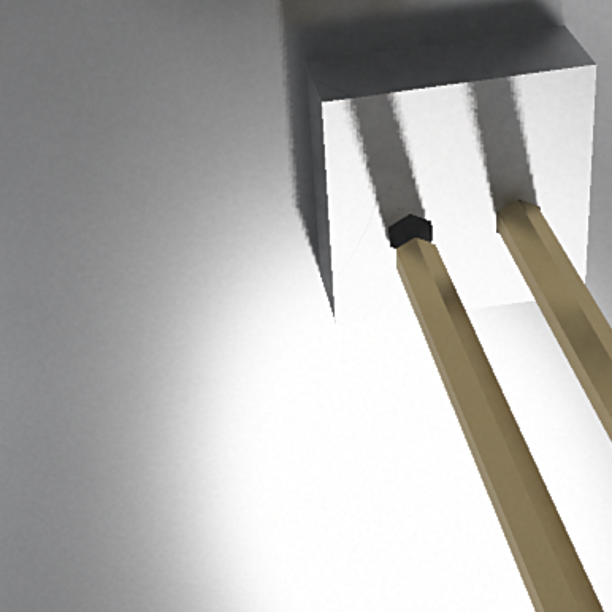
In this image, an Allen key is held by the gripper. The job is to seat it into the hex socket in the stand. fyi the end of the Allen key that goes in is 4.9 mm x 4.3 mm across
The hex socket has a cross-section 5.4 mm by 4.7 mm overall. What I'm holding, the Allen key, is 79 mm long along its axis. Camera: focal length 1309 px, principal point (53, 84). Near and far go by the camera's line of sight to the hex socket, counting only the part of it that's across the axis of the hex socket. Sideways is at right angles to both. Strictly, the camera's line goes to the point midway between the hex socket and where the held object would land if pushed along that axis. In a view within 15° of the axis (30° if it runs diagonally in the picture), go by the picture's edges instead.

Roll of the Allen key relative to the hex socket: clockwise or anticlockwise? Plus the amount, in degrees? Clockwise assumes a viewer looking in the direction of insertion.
0°
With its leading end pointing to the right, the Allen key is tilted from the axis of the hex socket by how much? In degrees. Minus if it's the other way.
0
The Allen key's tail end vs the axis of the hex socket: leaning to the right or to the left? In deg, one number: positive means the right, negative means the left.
0
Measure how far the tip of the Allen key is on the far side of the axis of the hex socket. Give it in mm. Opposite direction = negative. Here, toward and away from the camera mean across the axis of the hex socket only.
1.5
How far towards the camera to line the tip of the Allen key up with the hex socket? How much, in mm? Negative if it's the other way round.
1.5
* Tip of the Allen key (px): (414, 254)
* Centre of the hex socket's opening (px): (410, 234)
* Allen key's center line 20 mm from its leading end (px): (469, 381)
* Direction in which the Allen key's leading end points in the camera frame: [-0.01, -0.48, 0.88]
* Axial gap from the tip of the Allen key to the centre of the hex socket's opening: 1.6 mm
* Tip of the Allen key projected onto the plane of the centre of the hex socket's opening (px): (411, 245)
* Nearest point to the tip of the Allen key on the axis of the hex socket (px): (414, 242)
